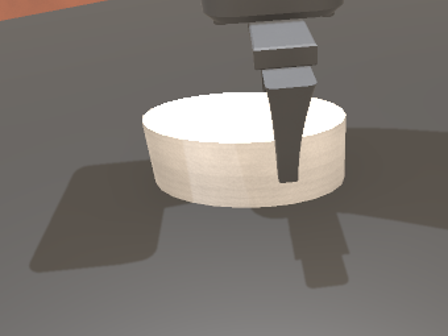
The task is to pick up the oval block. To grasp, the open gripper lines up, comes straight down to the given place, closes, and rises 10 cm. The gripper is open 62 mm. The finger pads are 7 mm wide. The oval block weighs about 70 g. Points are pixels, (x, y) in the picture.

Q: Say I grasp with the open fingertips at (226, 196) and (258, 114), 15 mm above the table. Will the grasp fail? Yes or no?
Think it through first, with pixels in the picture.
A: Way in: clear.
The fingers overlap it by 14 mm from their tips.
Width at the pads: 42 mm
Once gripped, the pads press on it head-on.
Weight: about 70 g
Center of mass: (246, 146), 0 mm horizontally from the middle of where it's gripped
The pads can hold that.
Answer: No
